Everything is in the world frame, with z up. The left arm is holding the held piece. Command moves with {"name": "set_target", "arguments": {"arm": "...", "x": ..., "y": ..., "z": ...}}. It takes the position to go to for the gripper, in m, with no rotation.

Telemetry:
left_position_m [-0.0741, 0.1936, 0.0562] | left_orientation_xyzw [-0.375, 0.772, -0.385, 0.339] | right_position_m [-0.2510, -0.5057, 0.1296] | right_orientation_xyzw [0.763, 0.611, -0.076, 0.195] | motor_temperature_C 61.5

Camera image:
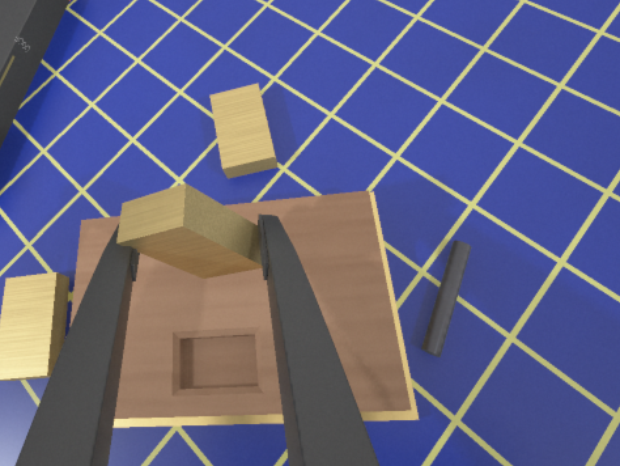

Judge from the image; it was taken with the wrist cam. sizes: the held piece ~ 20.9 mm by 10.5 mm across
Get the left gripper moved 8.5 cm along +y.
{"name": "set_target", "arguments": {"arm": "left", "x": -0.0741, "y": 0.2786, "z": 0.0562}}
